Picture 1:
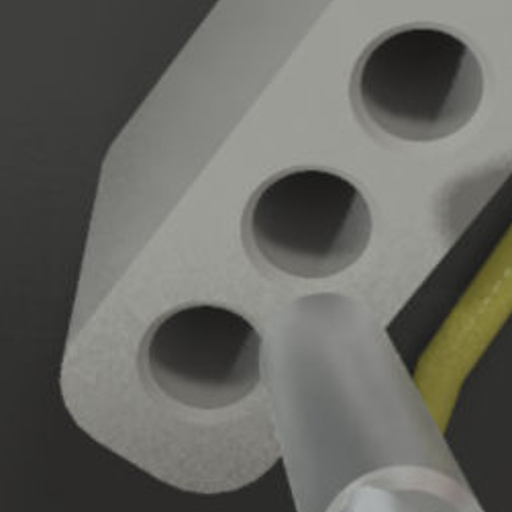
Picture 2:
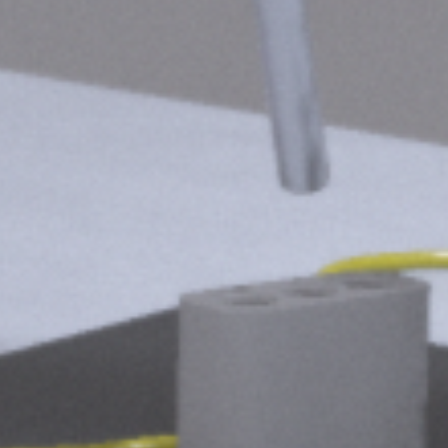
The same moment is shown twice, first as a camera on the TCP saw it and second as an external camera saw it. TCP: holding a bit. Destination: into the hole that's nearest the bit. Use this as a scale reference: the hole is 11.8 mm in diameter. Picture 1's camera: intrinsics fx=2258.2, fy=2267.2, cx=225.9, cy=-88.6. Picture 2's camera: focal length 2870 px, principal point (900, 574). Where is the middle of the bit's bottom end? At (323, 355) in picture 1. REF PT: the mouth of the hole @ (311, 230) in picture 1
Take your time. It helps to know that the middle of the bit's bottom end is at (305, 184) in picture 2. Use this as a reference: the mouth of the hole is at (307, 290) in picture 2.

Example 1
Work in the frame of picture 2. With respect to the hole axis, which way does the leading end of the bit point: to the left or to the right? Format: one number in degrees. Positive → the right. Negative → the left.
8.3
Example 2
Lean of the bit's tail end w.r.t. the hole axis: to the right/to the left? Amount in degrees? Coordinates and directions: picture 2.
Left, 8.3°
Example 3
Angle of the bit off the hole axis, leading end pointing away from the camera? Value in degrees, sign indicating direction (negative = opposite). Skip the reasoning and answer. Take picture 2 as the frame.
15.2
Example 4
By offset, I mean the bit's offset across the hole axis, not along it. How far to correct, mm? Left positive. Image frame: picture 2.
-1.0 mm
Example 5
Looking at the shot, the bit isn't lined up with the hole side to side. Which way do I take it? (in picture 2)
Right
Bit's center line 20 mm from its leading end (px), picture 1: (347, 416)
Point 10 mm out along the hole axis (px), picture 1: (311, 279)
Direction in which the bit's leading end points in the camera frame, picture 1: [-0.05, -0.04, 1.00]
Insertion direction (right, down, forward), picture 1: [0.03, -0.32, 0.95]
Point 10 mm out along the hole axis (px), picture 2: (308, 247)
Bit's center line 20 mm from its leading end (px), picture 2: (294, 102)
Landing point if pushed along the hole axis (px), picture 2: (302, 290)
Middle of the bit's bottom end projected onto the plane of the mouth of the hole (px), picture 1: (322, 229)
